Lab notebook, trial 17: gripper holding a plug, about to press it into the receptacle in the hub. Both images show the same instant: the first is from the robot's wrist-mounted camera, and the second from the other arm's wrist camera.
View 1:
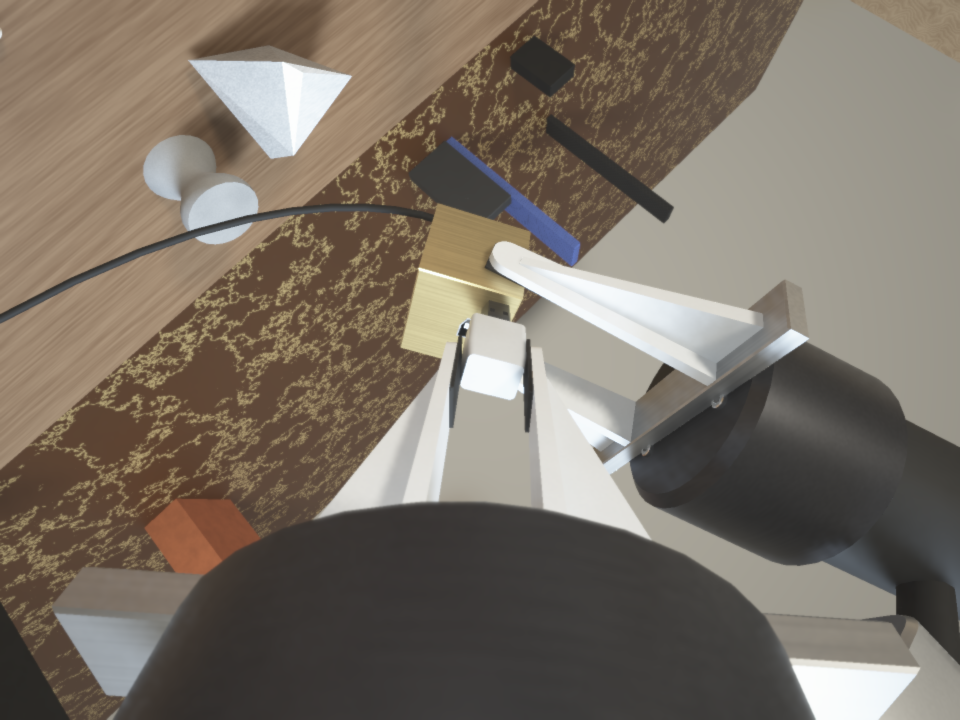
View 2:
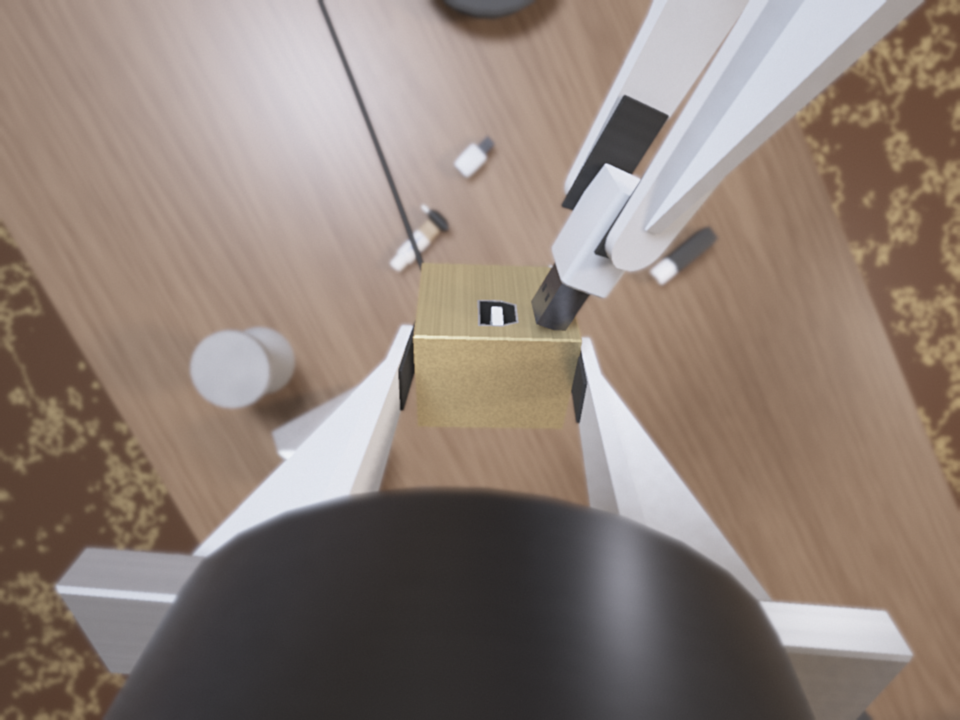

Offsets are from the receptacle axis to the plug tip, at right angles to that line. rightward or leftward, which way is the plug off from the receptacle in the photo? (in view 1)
rightward
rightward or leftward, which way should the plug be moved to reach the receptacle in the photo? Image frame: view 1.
leftward
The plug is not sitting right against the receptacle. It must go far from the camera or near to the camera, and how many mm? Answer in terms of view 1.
Far from the camera, by 9.8 mm.
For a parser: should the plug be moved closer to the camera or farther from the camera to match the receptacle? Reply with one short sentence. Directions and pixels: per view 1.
It should be moved farther from the camera.
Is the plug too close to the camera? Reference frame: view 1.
Yes.
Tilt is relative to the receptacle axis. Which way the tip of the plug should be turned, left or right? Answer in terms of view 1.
It should be turned to the right.
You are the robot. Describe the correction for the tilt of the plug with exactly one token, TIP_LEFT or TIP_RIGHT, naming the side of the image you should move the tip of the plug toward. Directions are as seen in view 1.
TIP_RIGHT
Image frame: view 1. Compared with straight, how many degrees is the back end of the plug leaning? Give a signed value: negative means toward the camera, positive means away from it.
-21°
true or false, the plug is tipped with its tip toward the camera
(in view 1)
false
